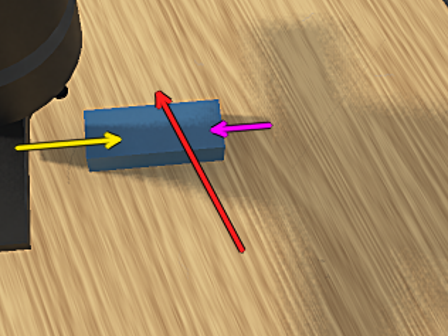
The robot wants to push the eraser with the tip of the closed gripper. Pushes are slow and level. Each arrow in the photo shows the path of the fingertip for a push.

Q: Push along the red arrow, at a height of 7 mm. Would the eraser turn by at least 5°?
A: Yes.
